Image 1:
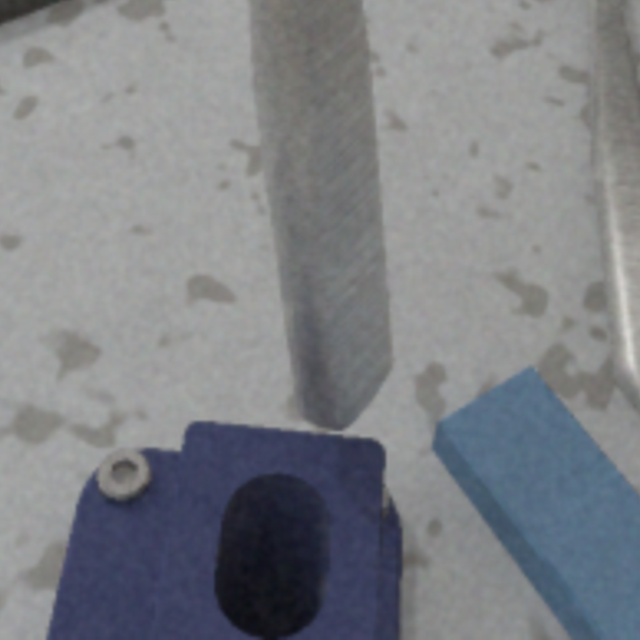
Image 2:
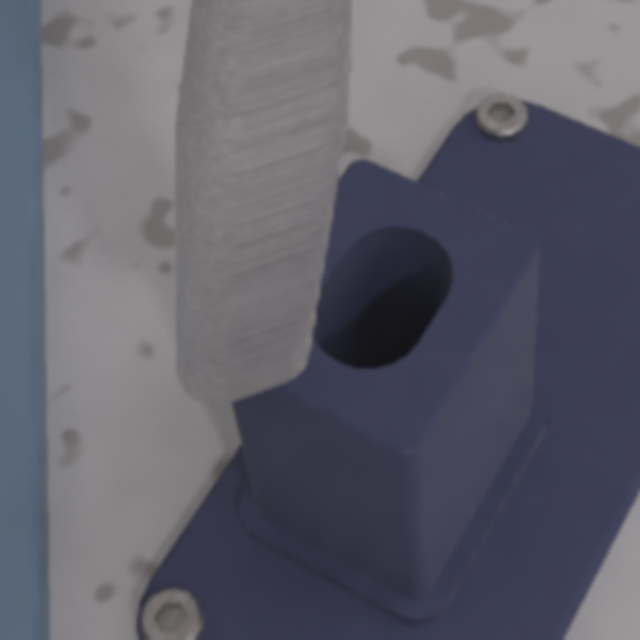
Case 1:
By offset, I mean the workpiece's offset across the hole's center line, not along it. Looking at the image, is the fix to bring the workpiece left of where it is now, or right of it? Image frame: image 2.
The fix is to bring it right.
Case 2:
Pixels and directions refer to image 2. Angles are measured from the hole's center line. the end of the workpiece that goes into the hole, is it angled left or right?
left
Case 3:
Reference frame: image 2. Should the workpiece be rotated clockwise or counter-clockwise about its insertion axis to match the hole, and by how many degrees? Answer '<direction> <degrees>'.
counter-clockwise 36
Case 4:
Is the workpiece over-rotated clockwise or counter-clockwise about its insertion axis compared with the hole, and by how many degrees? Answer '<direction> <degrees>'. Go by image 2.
clockwise 36
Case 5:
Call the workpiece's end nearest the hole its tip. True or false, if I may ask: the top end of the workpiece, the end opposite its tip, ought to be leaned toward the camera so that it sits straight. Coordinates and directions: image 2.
False
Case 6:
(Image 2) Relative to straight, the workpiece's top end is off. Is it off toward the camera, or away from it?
toward
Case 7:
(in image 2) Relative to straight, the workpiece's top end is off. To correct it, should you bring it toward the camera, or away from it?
away
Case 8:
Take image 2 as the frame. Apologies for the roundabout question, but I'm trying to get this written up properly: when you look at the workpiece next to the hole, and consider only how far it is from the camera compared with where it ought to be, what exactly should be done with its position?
Move it farther from the camera
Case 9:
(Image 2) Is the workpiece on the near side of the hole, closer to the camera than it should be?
Yes
